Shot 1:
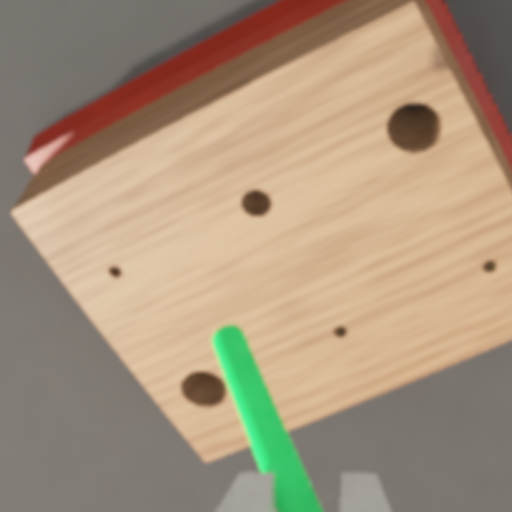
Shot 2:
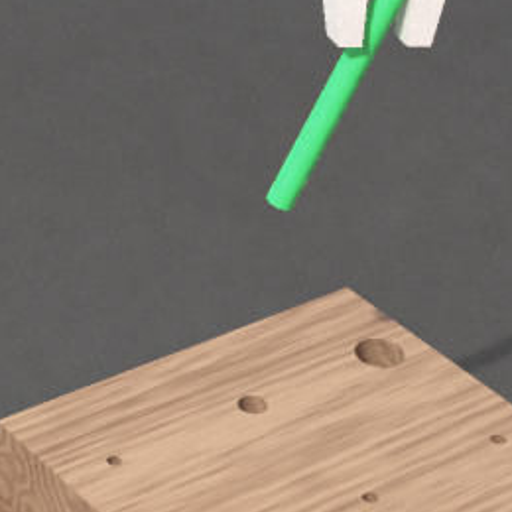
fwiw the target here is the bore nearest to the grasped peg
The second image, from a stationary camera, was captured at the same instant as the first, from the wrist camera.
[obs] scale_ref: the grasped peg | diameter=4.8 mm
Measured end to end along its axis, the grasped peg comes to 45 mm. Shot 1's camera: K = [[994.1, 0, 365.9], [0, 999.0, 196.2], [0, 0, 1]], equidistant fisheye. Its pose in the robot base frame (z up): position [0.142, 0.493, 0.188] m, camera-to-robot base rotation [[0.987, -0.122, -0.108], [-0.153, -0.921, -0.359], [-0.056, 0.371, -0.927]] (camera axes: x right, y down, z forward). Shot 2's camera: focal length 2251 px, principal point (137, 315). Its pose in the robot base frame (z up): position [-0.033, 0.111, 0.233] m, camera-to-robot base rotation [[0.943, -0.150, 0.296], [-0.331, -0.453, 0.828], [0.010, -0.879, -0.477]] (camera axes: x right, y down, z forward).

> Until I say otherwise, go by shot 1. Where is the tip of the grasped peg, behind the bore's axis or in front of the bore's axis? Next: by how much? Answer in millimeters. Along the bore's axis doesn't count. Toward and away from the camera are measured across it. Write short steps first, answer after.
Shot 1: tip at (228, 338), bore at (256, 203)
Shot 2: tip at (279, 202), bore at (252, 404)
Let g be the gap along the axis, d the offset away from shot 1's camera, and s the offset to the right in shot 1
s ≈ -0.2 mm
In shot 1 it looks 19.4 mm out along the axis: 0.48 g + 0.88 d = 19.4
In shot 2 it looks 34.7 mm out along the axis: 0.81 g - 0.58 d + 0.04 s = 34.7
Solving: g = 42.2 mm, d = -1.0 mm
So: in front, 1.0 mm
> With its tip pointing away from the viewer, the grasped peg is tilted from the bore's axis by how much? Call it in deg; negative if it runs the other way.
+5
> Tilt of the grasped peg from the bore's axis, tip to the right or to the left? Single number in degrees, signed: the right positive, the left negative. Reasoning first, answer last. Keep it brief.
Tip at (228, 338)
30 mm back along its center line: (286, 479)
If it were straight, that would be at (200, 488)
The difference has a component of 83.6 px to the right
At about 8.53 px/mm, that's 83.6 / 8.53 = 9.8 mm
Its rear end leans asin(9.8 / 30) = 19° that way, so its tip points to the left
So: -19
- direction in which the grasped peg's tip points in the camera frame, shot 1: [-0.34, -0.44, 0.83]
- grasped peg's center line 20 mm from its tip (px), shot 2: (332, 104)
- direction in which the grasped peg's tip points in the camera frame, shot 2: [-0.41, 0.79, 0.46]
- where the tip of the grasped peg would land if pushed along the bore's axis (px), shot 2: (252, 401)
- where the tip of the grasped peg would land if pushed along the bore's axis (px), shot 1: (256, 198)
